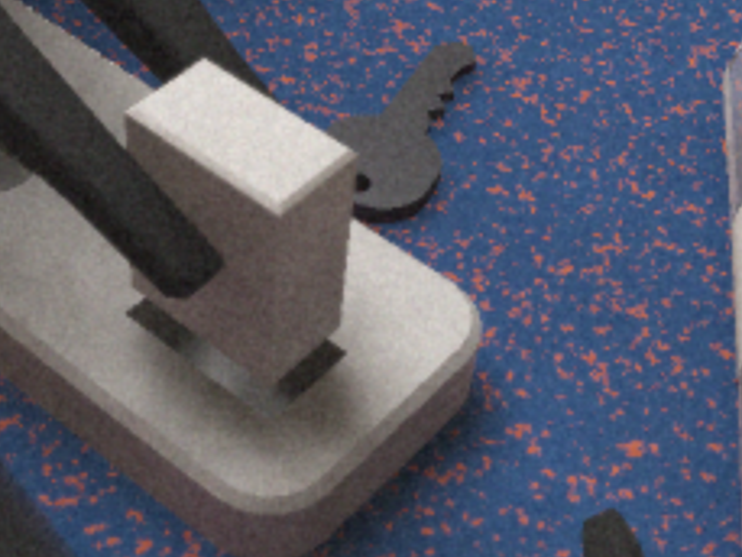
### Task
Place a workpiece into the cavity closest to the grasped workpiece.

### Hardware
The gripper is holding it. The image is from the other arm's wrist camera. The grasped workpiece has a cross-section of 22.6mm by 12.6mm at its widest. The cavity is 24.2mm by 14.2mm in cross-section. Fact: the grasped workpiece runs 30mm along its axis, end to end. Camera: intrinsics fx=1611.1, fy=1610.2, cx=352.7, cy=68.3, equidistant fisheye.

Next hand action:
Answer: It's lined up and straight, so push it straight in.
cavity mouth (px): (235, 333)
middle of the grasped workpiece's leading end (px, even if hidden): (234, 311)
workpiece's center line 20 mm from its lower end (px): (238, 194)
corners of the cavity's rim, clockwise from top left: (124, 313), (203, 252), (348, 352), (270, 421)
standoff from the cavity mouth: 4.1 mm
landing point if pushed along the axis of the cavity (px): (233, 332)
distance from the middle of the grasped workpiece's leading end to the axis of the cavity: 0.2 mm
